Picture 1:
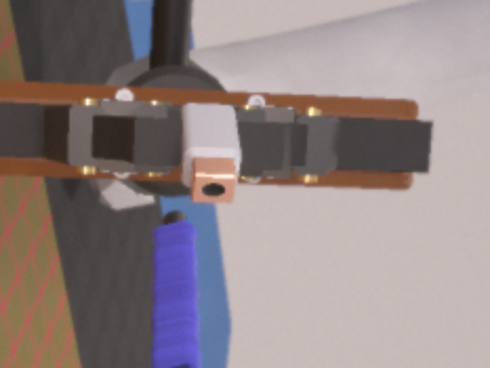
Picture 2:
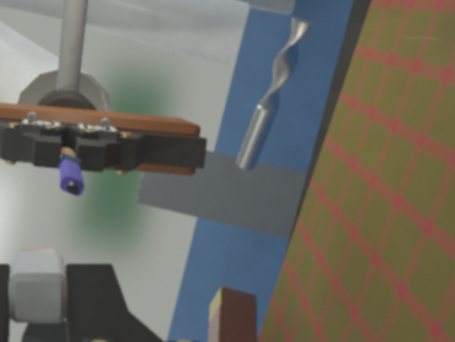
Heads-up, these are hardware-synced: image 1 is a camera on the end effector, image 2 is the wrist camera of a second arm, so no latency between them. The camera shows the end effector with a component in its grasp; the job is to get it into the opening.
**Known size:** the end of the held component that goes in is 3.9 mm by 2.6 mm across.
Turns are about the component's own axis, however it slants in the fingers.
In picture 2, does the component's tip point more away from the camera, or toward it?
toward
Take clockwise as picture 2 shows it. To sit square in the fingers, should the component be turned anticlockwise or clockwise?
anticlockwise
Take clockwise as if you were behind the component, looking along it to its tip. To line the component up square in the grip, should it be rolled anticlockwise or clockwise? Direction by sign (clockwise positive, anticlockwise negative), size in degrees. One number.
17
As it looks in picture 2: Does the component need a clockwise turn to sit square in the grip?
no
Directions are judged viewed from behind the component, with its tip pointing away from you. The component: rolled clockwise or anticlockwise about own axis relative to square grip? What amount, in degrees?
anticlockwise, 17°
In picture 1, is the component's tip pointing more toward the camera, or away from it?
away
